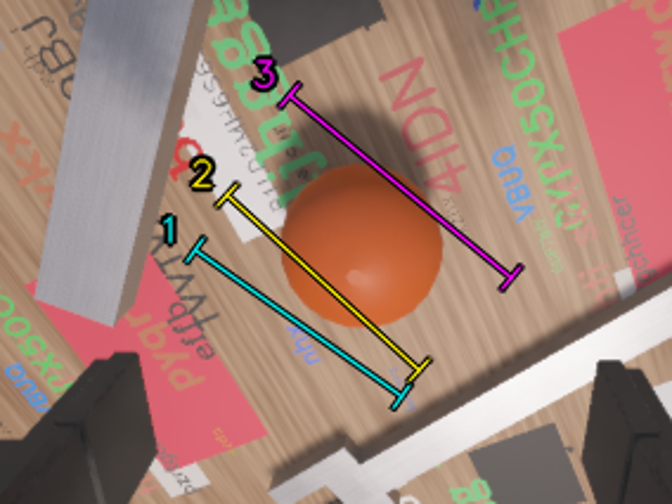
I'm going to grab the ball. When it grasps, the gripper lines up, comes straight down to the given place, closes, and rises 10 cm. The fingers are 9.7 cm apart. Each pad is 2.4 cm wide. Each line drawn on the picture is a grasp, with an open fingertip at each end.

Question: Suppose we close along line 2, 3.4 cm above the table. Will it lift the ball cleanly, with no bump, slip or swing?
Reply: Yes
